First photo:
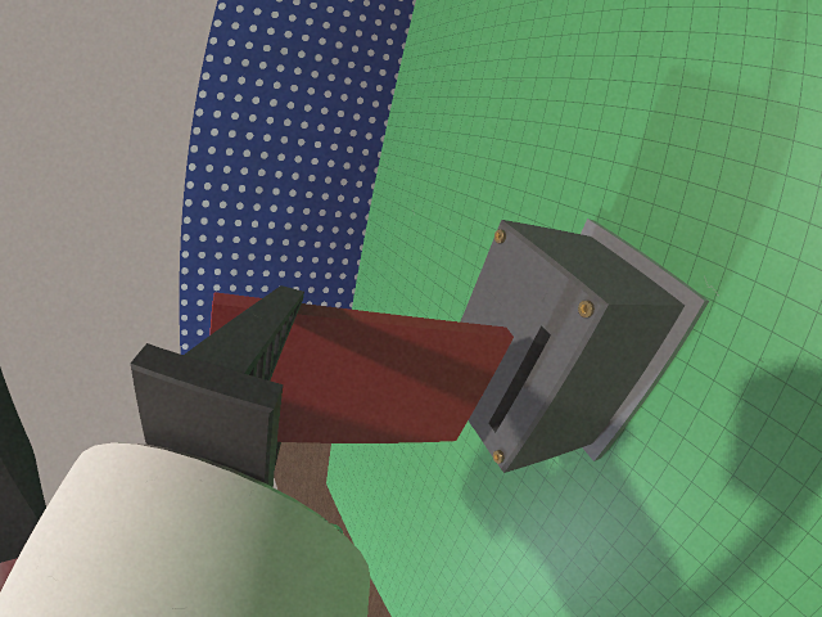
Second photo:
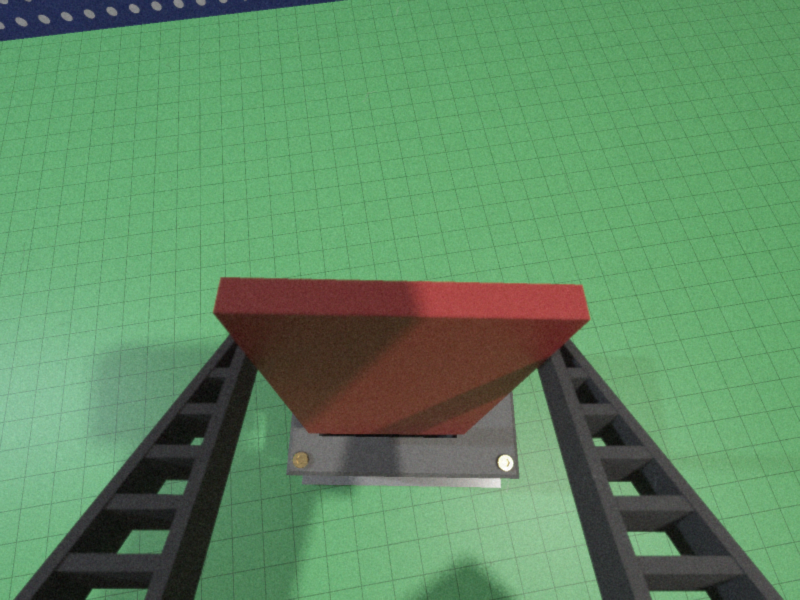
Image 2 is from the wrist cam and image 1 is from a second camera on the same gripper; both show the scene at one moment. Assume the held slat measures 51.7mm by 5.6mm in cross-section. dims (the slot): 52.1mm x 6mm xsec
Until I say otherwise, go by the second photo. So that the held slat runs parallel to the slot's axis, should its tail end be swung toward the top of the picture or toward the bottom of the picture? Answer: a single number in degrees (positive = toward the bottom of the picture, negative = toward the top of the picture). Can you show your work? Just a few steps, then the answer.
Leading end at (386, 425)
50 mm back along its center line: (392, 384)
If it were straight, that would be at (381, 410)
The difference has a component of 26.7 px toward the top of the picture
At about 4.45 px/mm, that's 26.7 / 4.45 = 6.0 mm
Its tail end leans asin(6.0 / 50) = 7° that way, so its leading end points toward the bottom of the picture
So: +7

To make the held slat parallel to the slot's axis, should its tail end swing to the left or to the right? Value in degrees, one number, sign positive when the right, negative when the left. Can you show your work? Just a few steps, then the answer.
Leading end at (386, 425)
50 mm back along its center line: (392, 384)
If it were straight, that would be at (381, 410)
The difference has a component of 10.8 px to the right
At about 4.38 px/mm, that's 10.8 / 4.38 = 2.5 mm
Its tail end leans asin(2.5 / 50) = 3° that way, so its leading end points to the left
So: -3

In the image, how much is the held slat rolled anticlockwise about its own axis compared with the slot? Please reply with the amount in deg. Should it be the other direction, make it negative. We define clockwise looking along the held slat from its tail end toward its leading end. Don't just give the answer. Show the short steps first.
Across its leading end, its midline runs from (309, 425) to (463, 426)
Matched to the slot, that would run from (309, 424) to (463, 427)
So it's rolled about 1° anticlockwise
So: +1
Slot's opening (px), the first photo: (517, 383)
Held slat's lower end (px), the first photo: (480, 388)
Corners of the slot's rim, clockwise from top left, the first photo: (541, 325), (550, 335), (495, 433), (488, 423)
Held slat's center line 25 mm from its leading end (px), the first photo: (419, 387)
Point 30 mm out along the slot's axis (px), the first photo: (454, 392)
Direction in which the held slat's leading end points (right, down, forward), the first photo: [0.89, 0.12, 0.43]
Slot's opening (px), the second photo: (388, 428)
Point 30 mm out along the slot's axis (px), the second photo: (386, 423)
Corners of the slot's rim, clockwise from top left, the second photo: (320, 419), (456, 421), (457, 438), (319, 436)
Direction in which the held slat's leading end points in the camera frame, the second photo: [-0.04, 0.45, 0.89]
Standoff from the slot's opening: 18.6 mm
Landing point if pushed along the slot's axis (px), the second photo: (388, 428)
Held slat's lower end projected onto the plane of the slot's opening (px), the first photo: (517, 383)

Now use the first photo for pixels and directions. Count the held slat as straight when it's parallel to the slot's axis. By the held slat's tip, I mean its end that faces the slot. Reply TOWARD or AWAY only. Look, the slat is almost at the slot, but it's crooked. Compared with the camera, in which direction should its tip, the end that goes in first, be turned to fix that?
AWAY

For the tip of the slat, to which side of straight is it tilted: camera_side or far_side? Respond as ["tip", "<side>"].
["tip", "camera_side"]
